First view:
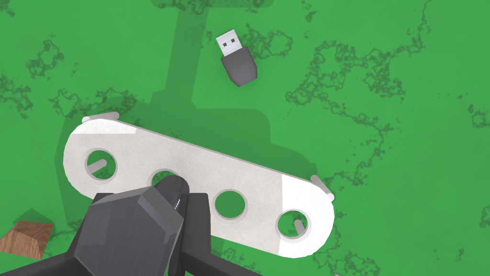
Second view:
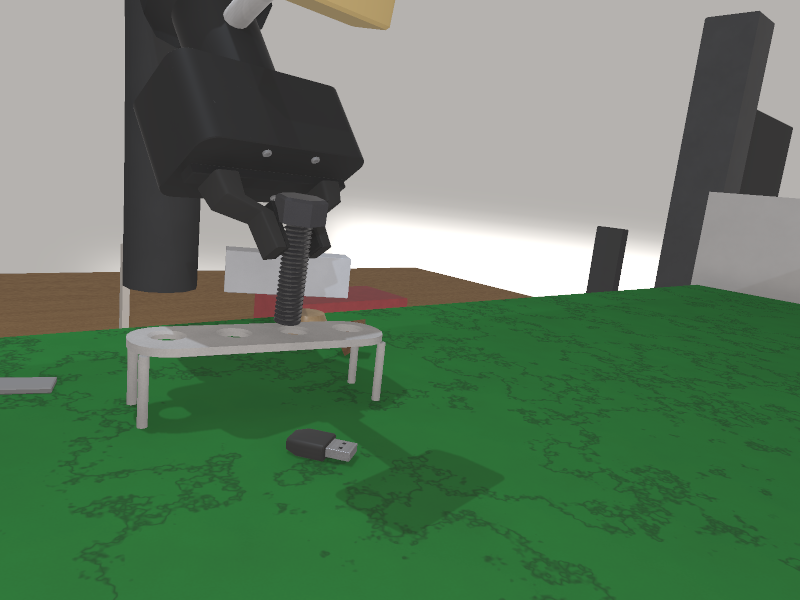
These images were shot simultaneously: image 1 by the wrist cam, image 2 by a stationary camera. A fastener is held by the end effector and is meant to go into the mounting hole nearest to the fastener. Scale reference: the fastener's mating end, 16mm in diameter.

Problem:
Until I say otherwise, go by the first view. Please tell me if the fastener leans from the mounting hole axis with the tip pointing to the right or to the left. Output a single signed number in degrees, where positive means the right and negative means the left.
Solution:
-2

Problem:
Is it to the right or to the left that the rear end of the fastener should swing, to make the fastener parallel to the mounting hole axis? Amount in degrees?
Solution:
left, 2°

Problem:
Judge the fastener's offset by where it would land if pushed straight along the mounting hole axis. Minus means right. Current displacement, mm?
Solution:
-5.9 mm

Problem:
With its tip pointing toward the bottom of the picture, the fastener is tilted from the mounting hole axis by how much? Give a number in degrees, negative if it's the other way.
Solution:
6

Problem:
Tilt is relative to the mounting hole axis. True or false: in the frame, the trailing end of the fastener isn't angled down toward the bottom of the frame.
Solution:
True
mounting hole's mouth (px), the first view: (164, 186)
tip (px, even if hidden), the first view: (173, 190)
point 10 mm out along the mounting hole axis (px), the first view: (159, 193)
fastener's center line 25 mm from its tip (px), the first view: (162, 202)
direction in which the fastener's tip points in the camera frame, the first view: [-0.03, -0.04, 1.00]
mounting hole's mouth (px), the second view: (294, 330)
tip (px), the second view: (287, 321)
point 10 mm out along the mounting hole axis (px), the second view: (295, 313)
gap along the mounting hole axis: 6.0 mm
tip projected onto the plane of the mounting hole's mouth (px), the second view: (286, 331)
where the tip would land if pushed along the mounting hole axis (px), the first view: (176, 186)

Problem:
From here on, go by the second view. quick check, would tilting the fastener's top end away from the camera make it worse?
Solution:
no

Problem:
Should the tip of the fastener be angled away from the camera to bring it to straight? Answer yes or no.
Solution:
no

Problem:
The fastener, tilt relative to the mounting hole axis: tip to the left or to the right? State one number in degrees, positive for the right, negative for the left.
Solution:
-3

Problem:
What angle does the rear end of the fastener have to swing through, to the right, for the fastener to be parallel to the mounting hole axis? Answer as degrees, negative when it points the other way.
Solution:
-3
